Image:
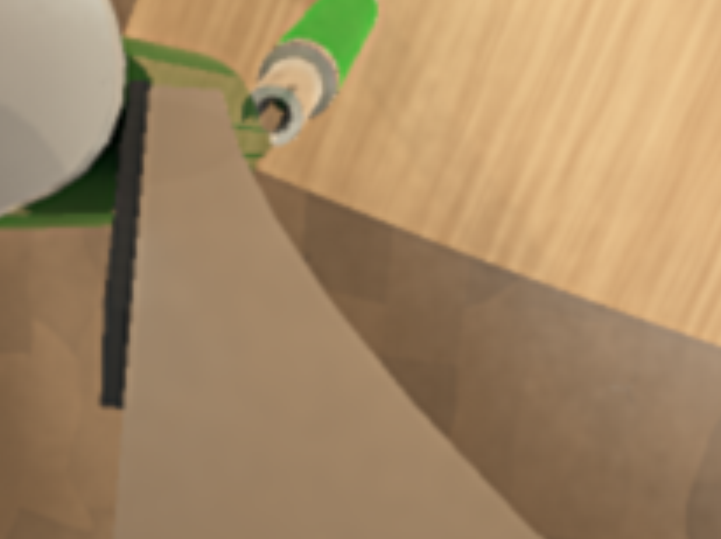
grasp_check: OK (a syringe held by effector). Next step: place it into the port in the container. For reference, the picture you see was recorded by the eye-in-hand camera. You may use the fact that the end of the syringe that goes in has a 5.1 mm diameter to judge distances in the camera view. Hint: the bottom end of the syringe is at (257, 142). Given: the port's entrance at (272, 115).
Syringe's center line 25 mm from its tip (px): (174, 136)
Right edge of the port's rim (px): (291, 116)
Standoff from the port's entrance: 11.7 mm
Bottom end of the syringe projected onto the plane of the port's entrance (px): (272, 123)
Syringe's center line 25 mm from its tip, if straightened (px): (220, 194)
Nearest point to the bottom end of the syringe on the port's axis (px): (258, 134)
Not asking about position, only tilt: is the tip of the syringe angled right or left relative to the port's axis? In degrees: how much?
13.4° right
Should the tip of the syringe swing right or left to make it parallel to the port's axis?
Left
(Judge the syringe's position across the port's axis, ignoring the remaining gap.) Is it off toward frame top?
No
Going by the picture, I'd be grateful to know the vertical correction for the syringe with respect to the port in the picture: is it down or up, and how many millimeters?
Up, 1.1 mm
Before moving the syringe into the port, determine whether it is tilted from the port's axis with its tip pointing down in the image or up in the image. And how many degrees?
15.0° down
